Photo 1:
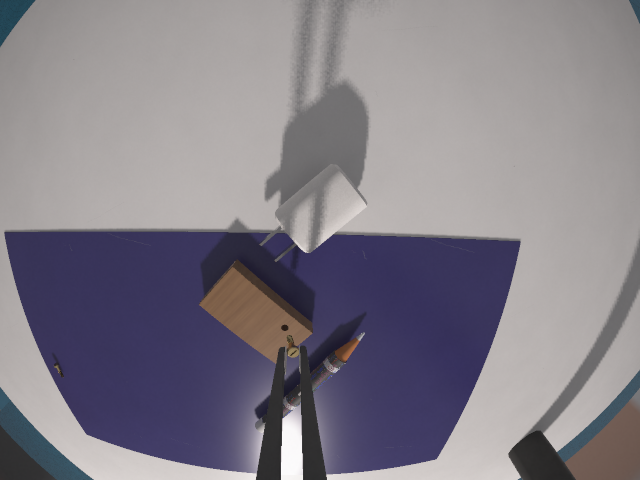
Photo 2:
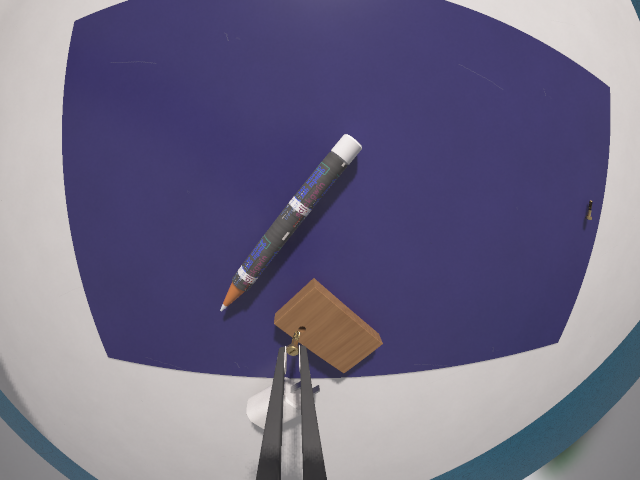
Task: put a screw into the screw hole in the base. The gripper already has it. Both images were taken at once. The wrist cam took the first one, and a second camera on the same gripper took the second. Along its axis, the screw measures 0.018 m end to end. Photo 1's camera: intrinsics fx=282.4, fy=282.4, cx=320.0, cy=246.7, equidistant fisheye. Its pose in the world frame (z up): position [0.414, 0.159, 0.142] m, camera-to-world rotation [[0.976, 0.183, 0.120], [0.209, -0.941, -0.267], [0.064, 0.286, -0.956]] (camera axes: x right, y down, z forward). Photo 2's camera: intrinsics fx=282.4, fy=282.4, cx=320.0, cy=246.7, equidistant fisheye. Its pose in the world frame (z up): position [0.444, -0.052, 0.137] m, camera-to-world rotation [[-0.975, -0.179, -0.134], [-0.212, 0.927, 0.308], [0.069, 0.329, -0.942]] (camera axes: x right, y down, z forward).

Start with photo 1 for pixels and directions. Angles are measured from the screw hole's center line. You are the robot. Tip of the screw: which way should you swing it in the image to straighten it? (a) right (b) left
a
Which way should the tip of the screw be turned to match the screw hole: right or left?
Right
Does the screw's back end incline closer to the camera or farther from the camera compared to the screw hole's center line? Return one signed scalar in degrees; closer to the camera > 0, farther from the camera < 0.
3
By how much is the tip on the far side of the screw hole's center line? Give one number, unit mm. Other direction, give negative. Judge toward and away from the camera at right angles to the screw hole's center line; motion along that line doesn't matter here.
2.1
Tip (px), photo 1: (289, 337)
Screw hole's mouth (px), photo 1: (284, 327)
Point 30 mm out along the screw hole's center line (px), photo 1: (282, 355)
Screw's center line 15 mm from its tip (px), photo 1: (292, 350)
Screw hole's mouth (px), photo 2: (302, 329)
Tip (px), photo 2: (297, 333)
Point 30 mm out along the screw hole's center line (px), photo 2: (303, 359)
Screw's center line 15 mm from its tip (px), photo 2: (293, 348)
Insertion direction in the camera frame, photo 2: [-0.07, -0.33, 0.94]
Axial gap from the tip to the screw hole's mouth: 7.4 mm
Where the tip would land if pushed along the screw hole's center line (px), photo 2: (297, 326)
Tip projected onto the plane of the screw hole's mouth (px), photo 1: (289, 330)
